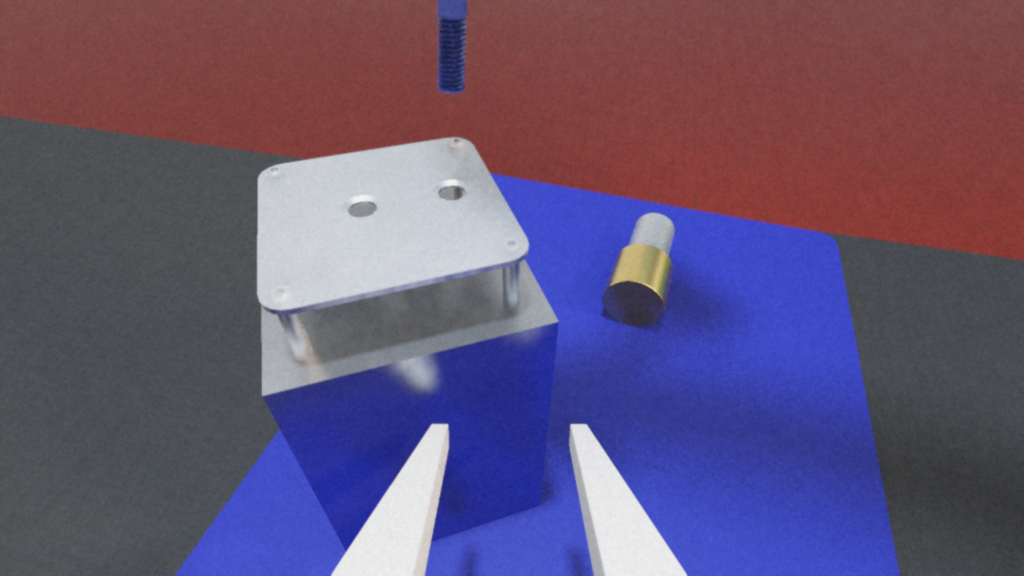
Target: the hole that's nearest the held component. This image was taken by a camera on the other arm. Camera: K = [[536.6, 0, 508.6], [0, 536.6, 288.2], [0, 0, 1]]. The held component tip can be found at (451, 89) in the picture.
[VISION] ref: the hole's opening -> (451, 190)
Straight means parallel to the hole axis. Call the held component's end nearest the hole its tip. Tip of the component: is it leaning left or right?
Left.
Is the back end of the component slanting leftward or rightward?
It slants rightward.
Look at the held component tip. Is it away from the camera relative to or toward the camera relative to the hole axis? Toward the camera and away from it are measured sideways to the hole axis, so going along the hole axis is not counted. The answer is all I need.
away
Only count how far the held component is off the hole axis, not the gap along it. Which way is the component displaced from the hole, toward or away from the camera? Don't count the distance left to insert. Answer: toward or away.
away
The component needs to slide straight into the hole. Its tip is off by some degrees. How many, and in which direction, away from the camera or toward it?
6.4 degrees, toward the camera.
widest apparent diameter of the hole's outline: 28 px
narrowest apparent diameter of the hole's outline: 15 px
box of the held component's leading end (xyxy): [437, 85, 464, 93]
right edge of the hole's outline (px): (465, 189)
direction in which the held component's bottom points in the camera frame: [-0.08, 0.80, 0.60]
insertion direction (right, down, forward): [0.00, 0.72, 0.69]
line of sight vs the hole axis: 56.8°
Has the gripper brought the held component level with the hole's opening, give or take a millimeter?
no
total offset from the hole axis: 6.5 mm
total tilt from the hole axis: 8.2°
